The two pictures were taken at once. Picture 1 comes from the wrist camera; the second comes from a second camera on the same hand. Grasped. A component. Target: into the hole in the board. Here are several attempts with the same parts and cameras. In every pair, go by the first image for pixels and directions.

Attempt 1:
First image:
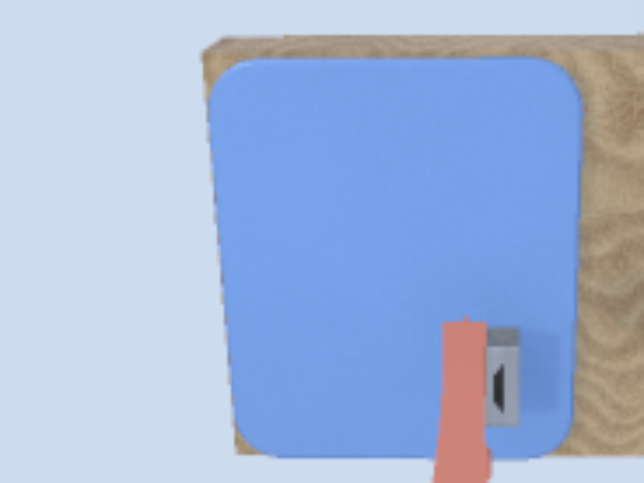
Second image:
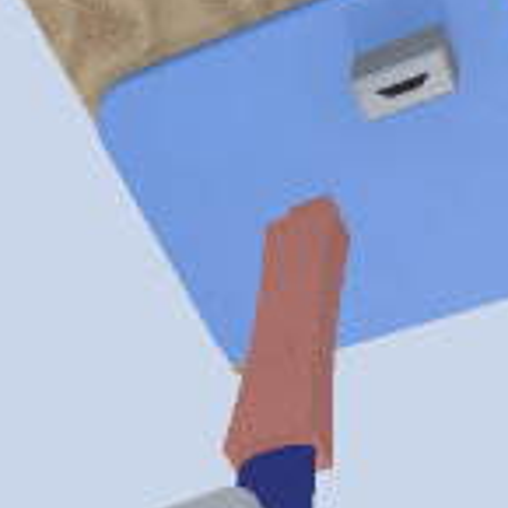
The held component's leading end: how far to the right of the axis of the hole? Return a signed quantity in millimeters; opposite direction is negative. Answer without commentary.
-3.7

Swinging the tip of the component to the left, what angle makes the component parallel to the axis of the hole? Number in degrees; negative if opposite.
-1

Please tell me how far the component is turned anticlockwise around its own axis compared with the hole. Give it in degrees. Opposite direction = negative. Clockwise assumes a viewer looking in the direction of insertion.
-1

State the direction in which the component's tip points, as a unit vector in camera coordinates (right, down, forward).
[0.02, -0.45, 0.89]

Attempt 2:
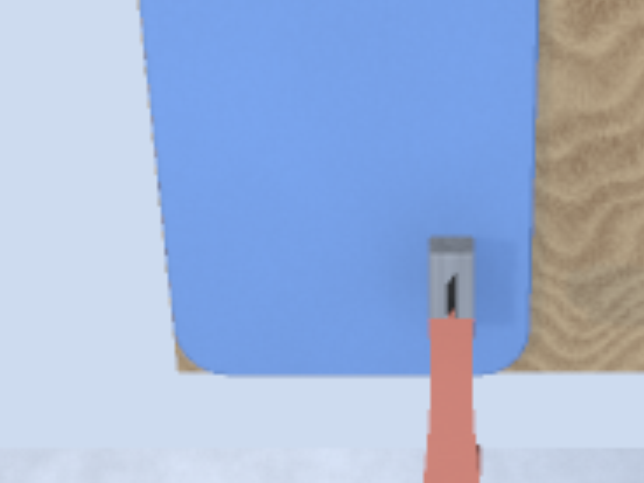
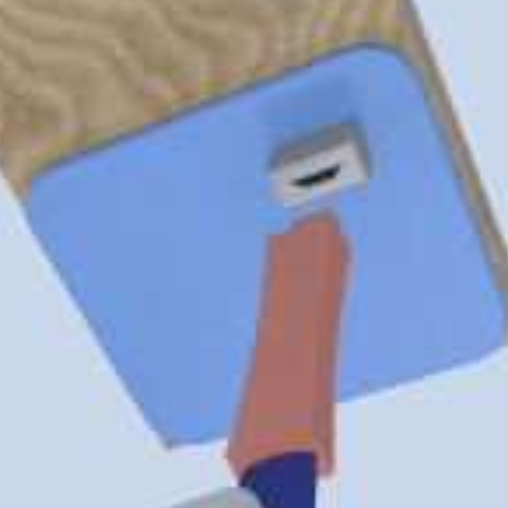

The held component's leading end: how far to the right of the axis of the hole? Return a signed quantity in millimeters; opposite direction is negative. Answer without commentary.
0.0

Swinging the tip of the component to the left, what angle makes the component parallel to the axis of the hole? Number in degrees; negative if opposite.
0

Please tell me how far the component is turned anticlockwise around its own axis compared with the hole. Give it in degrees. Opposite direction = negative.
0

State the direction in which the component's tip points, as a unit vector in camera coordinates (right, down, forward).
[0.00, -0.45, 0.89]

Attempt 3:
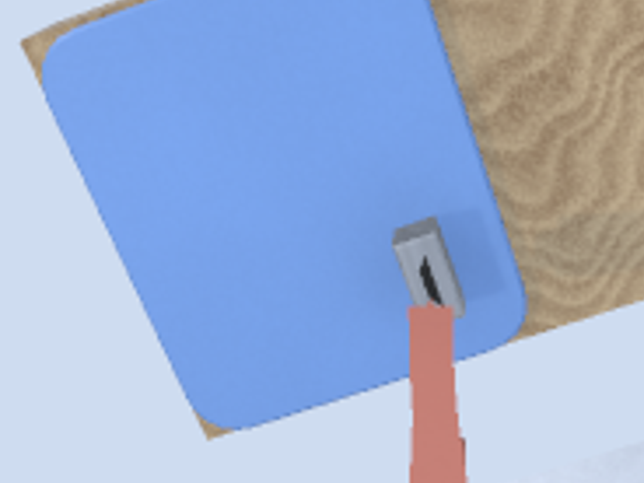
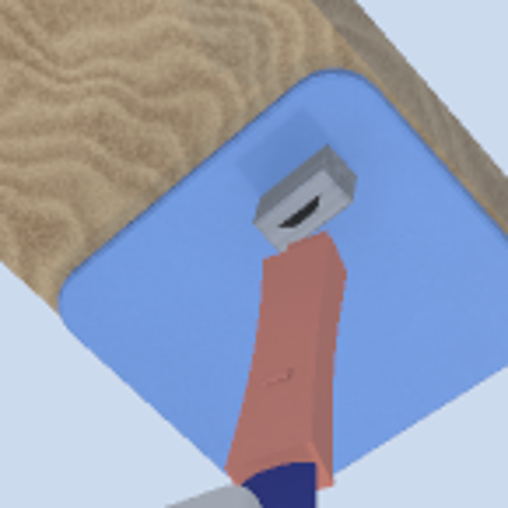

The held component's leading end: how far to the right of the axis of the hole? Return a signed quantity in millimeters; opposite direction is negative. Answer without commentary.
0.1

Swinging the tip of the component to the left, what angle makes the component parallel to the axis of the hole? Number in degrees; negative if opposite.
-1

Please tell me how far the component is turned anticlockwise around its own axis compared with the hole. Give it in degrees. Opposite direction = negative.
-19

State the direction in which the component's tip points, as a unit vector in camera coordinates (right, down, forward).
[-0.03, -0.48, 0.88]
